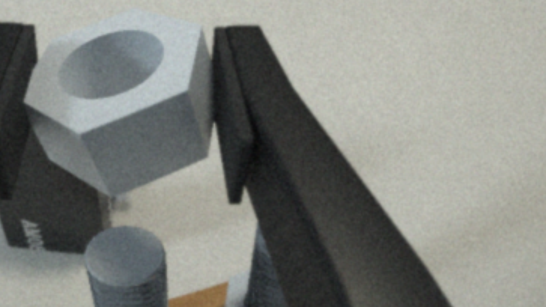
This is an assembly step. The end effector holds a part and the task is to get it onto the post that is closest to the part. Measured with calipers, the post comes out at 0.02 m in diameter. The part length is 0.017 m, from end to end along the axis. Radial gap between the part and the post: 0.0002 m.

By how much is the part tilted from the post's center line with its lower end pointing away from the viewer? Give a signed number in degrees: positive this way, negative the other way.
2
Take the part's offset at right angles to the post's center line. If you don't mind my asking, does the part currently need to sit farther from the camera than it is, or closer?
closer
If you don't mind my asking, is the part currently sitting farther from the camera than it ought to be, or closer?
farther
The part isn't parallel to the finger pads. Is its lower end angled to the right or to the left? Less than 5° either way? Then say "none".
right
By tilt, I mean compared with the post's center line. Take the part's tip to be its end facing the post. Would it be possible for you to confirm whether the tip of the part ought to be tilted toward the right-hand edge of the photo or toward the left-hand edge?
It ought to be tilted toward the left-hand edge.
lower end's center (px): x=135, y=127
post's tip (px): x=124, y=253
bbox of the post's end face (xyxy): [87, 226, 162, 282]
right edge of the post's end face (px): x=162, y=250
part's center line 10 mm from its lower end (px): x=121, y=90
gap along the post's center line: 38.6 mm
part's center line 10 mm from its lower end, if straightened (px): x=133, y=87
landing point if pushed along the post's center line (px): x=144, y=243
